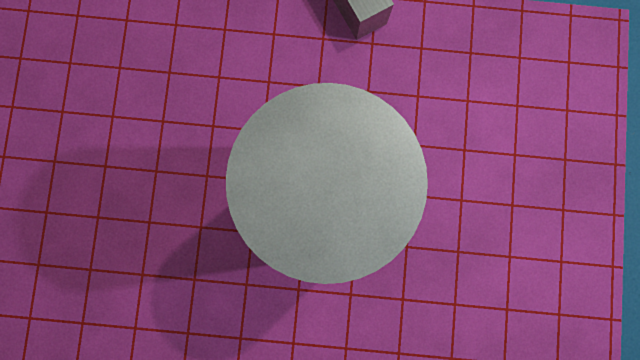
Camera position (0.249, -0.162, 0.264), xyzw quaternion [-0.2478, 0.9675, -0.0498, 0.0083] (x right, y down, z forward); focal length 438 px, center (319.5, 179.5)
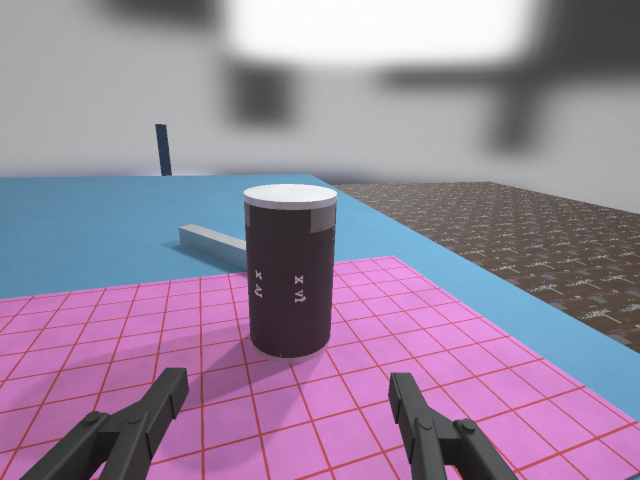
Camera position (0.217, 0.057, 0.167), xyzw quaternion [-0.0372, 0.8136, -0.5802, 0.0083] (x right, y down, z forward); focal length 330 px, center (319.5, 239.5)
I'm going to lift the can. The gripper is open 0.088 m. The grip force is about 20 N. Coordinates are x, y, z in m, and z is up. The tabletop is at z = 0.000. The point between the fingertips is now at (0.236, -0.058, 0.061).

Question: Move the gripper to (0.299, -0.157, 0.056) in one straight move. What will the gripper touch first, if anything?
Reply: The can

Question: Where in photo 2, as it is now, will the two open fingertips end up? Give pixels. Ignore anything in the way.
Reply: (165, 281) and (285, 284)

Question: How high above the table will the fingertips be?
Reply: 0.056 m
